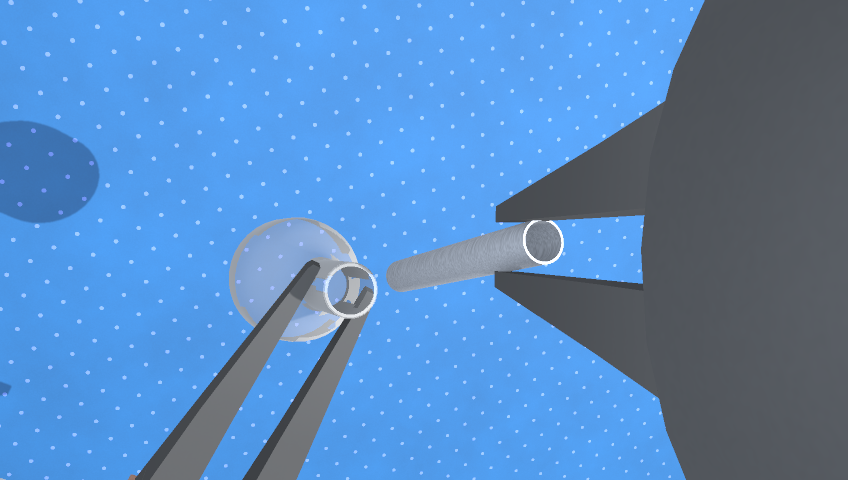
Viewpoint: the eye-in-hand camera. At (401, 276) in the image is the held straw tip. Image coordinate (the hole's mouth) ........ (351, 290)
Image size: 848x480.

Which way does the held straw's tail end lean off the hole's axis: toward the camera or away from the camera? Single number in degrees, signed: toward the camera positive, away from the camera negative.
1.3
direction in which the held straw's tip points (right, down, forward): [-0.38, 0.12, 0.92]
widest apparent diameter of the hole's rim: 48 px
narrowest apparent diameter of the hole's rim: 46 px

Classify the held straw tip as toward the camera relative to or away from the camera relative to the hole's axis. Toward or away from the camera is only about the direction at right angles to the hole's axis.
away

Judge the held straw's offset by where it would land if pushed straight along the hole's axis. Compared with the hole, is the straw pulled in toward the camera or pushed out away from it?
Pushed out
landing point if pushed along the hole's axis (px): (400, 276)
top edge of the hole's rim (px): (355, 266)

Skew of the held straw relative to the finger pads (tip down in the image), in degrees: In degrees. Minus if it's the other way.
7.4

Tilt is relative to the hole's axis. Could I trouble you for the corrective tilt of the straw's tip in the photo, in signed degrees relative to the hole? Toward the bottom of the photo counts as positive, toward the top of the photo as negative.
-7.3°

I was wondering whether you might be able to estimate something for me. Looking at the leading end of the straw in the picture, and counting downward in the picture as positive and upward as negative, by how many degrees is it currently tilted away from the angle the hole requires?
+7.3°
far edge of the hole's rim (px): (373, 294)
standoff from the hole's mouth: 1 mm
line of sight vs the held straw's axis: 21.0°
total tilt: 7.4°
